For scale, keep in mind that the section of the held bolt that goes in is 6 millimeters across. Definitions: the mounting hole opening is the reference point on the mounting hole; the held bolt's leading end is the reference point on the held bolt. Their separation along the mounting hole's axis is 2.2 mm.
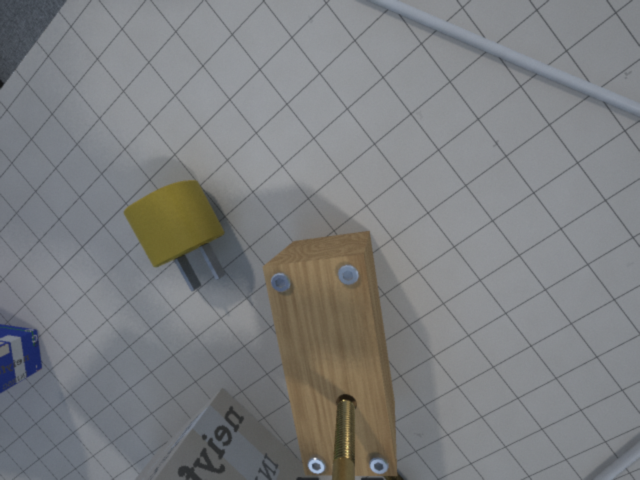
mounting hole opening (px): (346, 403)
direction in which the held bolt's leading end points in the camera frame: [0.09, -0.20, 0.97]
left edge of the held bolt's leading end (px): (337, 406)
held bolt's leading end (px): (345, 407)
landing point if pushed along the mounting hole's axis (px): (346, 403)
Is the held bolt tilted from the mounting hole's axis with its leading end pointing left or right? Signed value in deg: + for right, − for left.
-5
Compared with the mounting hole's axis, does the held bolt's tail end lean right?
yes
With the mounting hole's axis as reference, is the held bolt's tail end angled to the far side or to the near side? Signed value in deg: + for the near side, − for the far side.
1
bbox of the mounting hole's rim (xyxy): [336, 394, 357, 412]
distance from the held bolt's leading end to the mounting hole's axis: 0.0 mm
